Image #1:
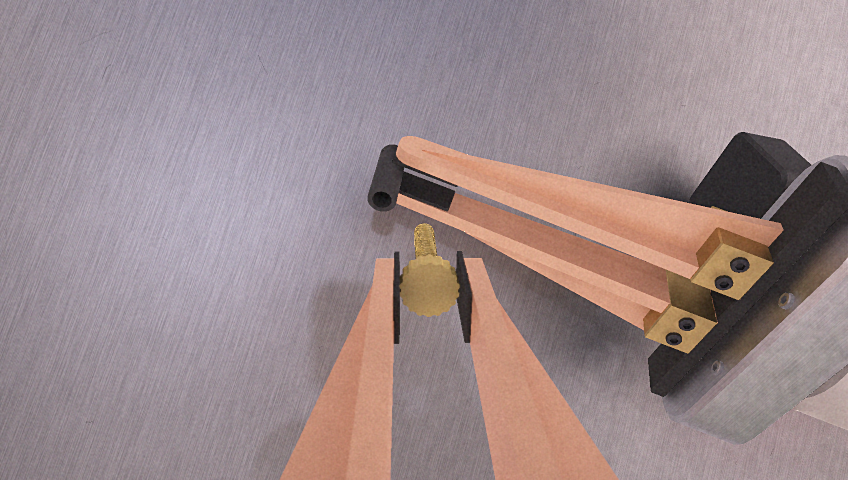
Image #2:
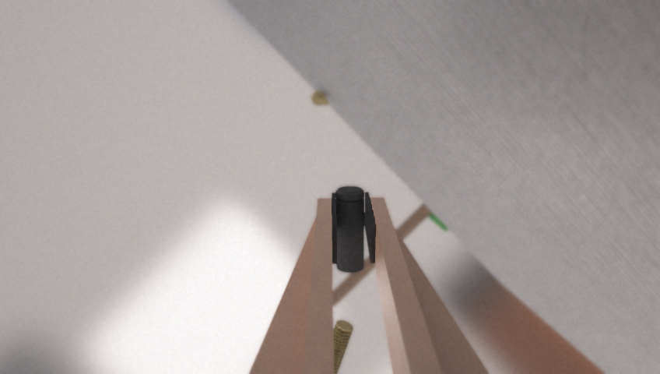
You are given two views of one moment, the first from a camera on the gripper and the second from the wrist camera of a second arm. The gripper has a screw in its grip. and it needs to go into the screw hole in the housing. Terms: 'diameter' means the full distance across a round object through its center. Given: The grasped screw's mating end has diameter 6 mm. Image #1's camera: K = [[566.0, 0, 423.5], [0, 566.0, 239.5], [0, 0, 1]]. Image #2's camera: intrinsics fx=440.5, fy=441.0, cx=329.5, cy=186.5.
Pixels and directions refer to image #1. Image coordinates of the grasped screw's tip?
[424, 232]
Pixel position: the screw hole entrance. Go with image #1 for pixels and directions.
[381, 199]
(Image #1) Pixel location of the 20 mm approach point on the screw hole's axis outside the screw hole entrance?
[371, 240]
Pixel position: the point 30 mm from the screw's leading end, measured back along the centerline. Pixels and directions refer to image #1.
[428, 277]
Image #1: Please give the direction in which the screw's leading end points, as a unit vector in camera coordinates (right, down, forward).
[-0.04, -0.38, 0.92]
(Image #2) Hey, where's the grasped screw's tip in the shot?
[345, 324]
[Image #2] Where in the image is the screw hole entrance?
[350, 266]
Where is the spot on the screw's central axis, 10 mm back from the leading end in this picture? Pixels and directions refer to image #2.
[335, 352]
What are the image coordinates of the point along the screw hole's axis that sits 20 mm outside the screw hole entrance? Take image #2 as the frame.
[350, 320]
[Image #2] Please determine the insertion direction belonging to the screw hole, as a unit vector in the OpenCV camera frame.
[-0.01, -0.97, -0.25]
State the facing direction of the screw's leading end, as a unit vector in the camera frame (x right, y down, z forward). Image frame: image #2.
[0.30, -0.93, -0.19]
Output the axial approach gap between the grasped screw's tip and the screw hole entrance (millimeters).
12.8 mm
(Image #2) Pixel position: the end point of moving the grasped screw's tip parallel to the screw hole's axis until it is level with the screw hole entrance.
[344, 287]
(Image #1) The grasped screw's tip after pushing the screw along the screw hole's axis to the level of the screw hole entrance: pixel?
[427, 206]
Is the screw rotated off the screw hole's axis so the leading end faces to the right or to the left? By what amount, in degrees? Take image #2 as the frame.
Right, 18°
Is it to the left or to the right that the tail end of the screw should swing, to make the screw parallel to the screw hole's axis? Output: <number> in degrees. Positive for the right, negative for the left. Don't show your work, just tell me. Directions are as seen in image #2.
18
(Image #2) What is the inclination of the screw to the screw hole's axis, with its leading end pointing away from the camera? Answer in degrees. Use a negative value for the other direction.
3
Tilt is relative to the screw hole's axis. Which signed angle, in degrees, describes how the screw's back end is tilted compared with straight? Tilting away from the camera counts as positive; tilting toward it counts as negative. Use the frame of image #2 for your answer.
-3°
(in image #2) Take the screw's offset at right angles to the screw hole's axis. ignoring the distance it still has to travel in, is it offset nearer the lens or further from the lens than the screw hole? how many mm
nearer the lens, 14.5 mm
